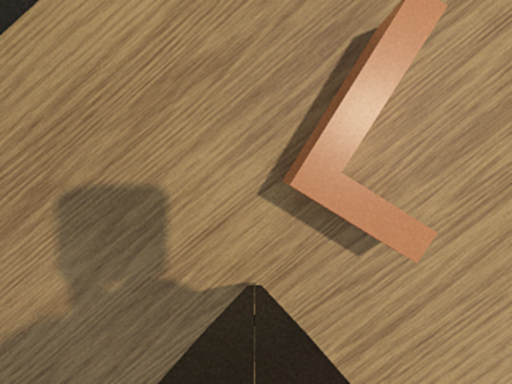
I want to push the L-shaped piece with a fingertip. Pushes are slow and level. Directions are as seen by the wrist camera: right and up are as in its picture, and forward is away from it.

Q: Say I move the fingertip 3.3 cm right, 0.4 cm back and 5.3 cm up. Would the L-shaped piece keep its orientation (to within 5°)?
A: Yes.

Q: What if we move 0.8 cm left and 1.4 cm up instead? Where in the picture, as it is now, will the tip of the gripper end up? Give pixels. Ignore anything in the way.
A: [238, 263]

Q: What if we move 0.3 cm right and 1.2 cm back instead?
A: [261, 302]
